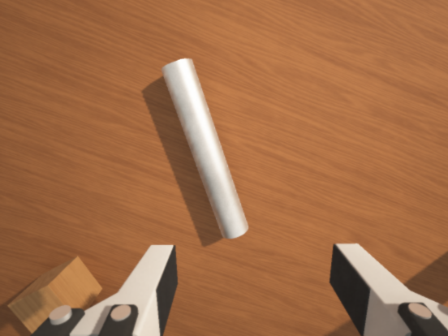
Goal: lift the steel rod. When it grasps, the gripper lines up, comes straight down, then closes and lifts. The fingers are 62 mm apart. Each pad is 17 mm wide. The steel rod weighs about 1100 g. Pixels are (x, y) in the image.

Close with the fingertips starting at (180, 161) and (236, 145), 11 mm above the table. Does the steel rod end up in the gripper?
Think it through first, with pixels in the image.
Way in: clear.
The fingers overlap it by 20 mm from their tips.
Width at the pads: 31 mm
Once gripped, the pads press on it head-on.
Weight: about 1100 g
Center of mass: (208, 154), 1 mm horizontally from the middle of where it's gripped
The pads can hold that.
Answer: Yes.
